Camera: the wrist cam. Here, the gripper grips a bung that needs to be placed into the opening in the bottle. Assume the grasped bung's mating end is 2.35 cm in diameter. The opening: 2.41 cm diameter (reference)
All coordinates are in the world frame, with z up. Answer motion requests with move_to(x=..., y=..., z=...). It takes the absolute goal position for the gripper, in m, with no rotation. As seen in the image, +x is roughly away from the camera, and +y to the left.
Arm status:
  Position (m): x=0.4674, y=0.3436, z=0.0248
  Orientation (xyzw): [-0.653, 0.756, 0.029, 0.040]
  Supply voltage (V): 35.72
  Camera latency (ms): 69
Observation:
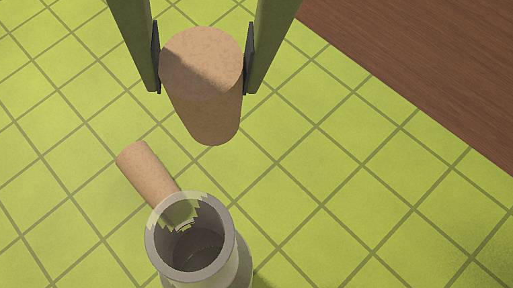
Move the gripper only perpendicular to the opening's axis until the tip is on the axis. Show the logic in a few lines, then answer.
Now at x=0.4674, y=0.3436, z=0.0248
Move by x=-0.0392, y=0.0138, z=0.0000
x: 0.4674 - 0.0392 = 0.4282
y: 0.3436 + 0.0138 = 0.3574
z: 0.0248 + 0.0000 = 0.0248
Final answer: move_to(x=0.4282, y=0.3574, z=0.0248)
